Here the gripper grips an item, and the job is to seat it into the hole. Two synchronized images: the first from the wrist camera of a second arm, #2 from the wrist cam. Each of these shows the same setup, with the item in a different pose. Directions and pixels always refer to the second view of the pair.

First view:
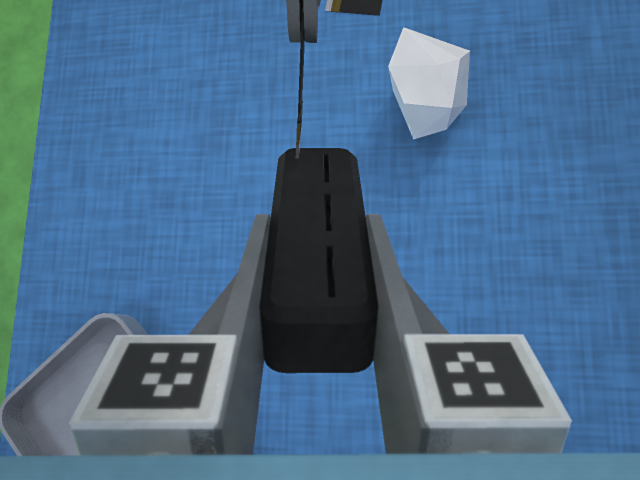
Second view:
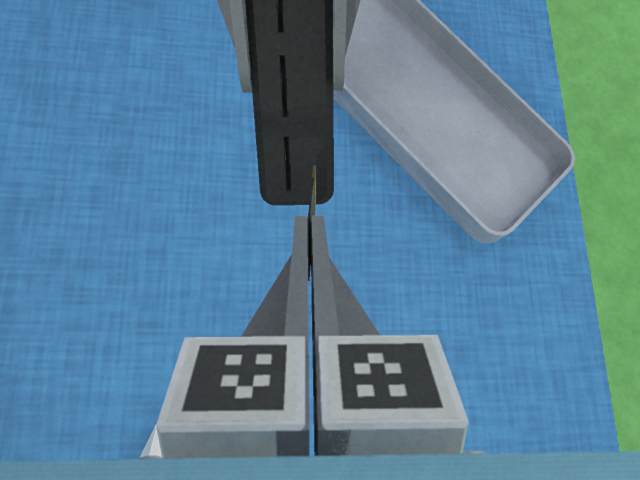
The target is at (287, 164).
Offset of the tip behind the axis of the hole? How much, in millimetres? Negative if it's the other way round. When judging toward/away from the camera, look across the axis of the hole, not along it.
7.1
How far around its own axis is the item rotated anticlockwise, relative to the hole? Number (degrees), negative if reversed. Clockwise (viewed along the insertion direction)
-1.6
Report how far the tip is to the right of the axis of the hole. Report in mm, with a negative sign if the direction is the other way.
8.2
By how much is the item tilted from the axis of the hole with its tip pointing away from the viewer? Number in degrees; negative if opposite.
0.1
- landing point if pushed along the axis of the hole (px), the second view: (314, 187)
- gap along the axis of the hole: 2.8 mm

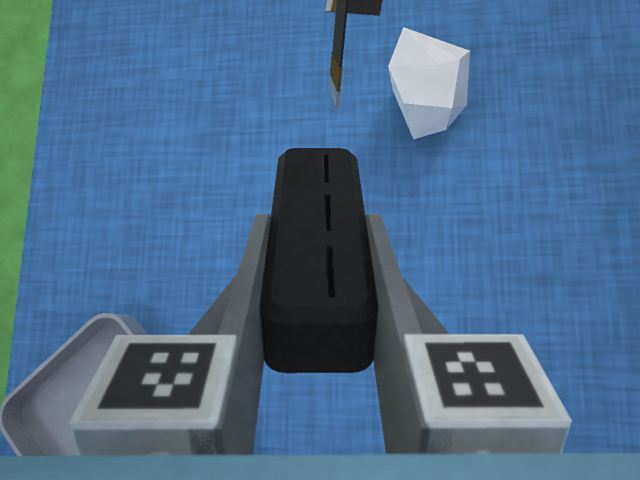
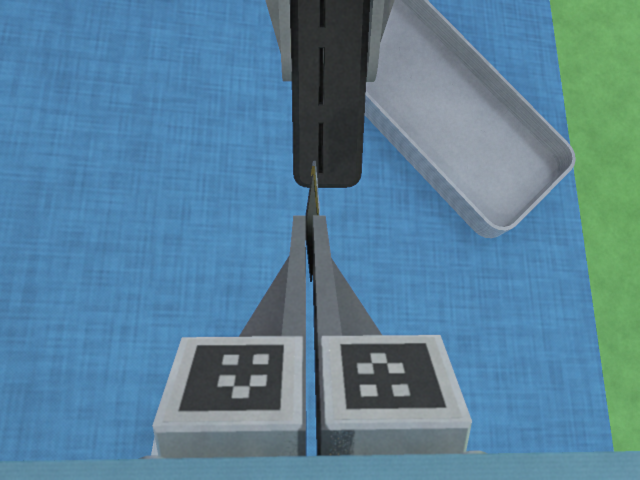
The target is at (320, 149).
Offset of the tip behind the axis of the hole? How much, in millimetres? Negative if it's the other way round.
5.7
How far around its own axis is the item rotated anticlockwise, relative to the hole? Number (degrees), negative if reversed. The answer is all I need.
5.0
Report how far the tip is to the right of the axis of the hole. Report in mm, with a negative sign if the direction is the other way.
-2.1
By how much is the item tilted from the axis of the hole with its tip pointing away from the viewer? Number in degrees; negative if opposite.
-2.9
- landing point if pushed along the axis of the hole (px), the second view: (315, 166)
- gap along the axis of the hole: 17.2 mm

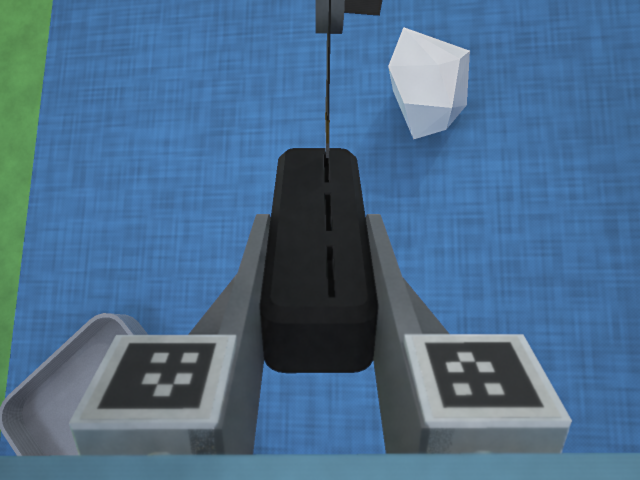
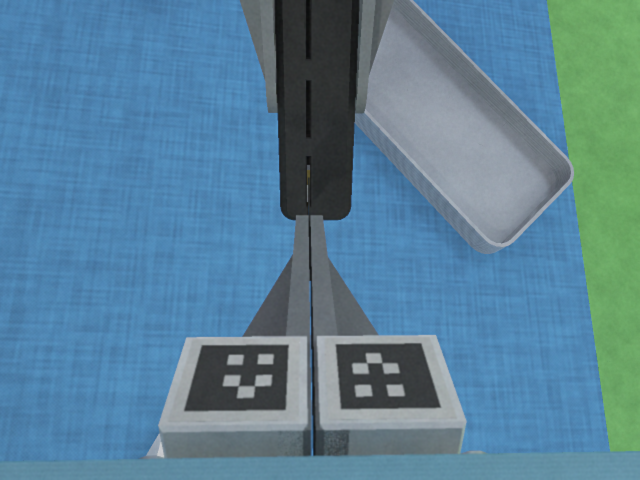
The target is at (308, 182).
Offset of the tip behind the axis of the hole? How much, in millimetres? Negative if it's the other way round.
0.0
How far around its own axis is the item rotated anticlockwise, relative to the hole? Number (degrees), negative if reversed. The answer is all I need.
0.0
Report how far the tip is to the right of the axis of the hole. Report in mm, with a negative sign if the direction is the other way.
0.0
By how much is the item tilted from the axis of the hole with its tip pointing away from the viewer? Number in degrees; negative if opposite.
0.0
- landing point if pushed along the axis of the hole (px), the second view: (308, 182)
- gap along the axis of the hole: 6.7 mm

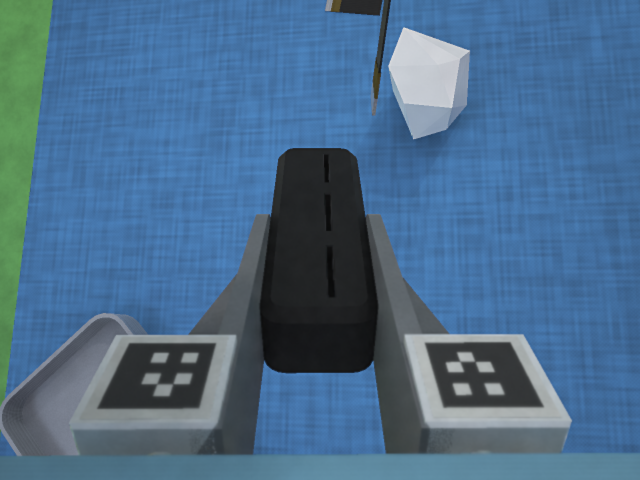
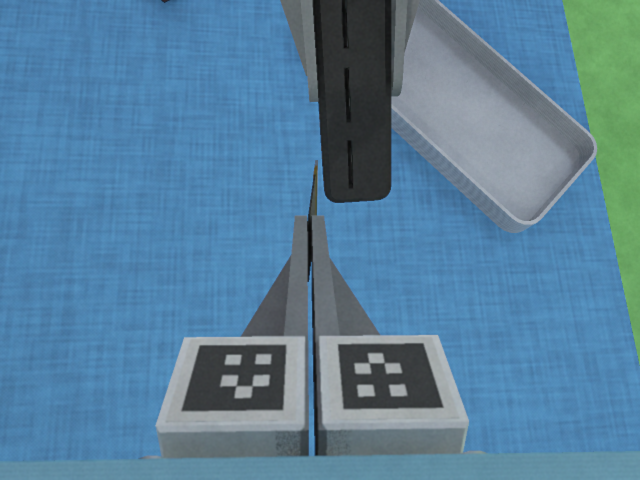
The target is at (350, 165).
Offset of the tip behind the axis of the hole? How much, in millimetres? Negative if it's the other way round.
-1.8
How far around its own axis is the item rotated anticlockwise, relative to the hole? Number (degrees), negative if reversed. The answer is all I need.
-4.1
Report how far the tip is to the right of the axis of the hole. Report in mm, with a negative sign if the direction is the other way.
-11.3
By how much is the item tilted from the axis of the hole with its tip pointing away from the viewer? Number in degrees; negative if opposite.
-3.0
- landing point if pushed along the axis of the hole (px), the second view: (315, 165)
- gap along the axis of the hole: 17.9 mm

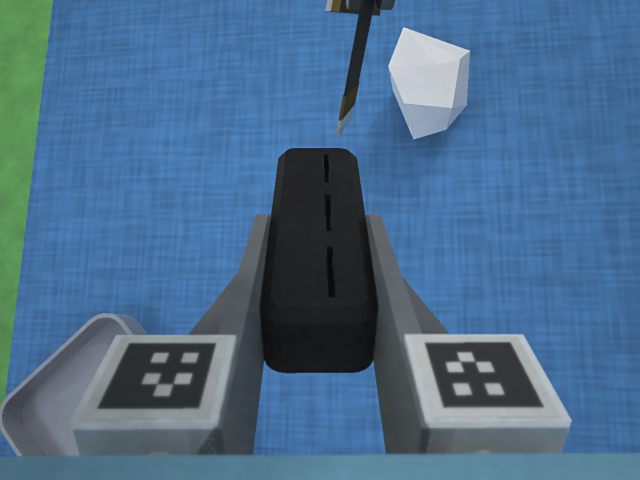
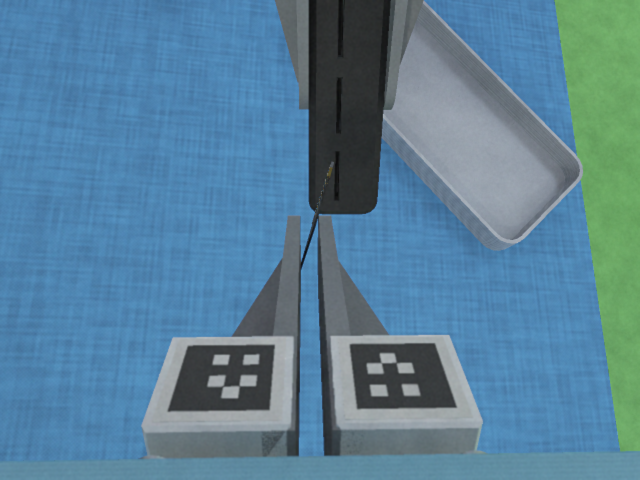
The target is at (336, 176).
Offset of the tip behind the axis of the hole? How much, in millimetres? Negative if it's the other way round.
-2.5
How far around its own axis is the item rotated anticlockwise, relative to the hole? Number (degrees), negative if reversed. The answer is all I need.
-15.8
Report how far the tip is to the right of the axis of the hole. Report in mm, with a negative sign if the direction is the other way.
-4.0
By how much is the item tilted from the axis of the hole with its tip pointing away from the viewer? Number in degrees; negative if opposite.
-2.4
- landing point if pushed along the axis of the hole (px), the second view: (323, 171)
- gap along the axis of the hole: 12.5 mm

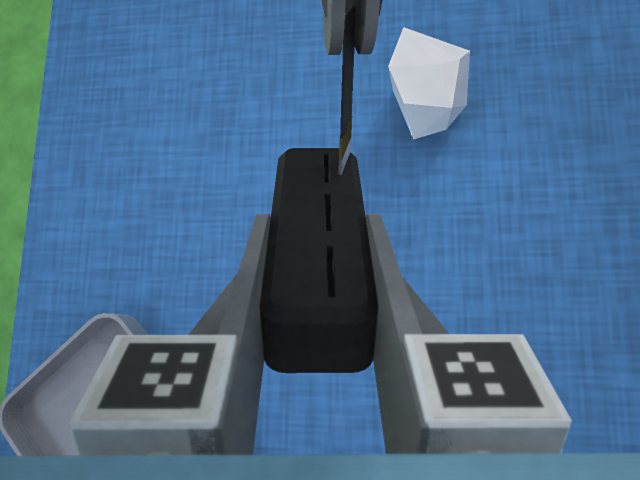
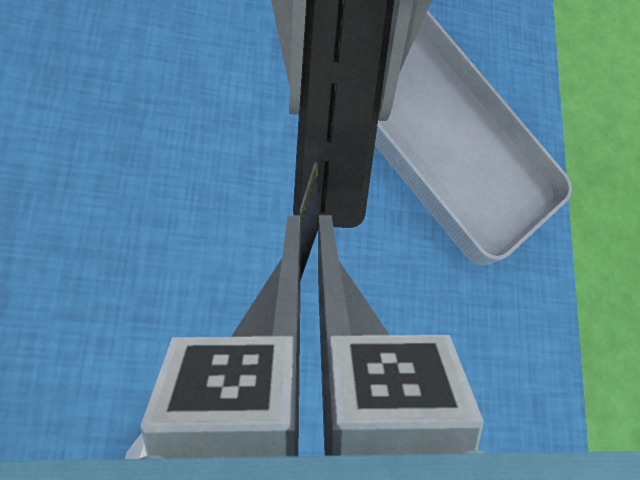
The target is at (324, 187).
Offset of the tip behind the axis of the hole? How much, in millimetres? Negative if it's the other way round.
-1.4
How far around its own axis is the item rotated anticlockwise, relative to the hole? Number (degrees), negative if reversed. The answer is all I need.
-11.9
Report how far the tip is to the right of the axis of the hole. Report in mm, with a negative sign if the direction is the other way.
-4.8
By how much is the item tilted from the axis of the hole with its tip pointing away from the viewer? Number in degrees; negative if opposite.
-2.1
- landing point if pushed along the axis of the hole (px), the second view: (308, 184)
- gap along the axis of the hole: 2.1 mm
